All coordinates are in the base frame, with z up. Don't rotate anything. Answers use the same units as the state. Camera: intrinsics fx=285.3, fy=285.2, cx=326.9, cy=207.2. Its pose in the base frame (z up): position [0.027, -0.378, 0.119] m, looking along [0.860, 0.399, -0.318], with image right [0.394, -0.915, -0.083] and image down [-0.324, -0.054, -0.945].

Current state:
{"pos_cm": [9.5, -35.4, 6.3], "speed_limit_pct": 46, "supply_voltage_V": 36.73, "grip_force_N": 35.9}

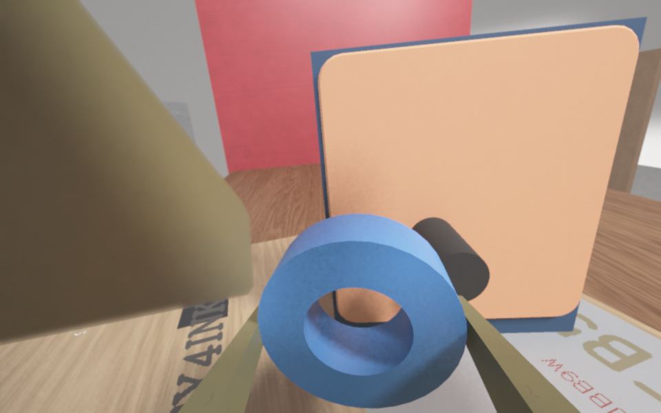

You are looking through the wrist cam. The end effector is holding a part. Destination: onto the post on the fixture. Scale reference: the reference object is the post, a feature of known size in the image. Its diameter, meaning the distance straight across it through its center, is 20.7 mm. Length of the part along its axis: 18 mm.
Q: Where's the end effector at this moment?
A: [9.5, -35.4, 6.3]
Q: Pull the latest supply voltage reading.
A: 36.73 V
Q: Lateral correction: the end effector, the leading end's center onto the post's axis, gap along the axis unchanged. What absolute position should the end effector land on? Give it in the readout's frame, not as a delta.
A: [10.7, -38.7, 5.8]
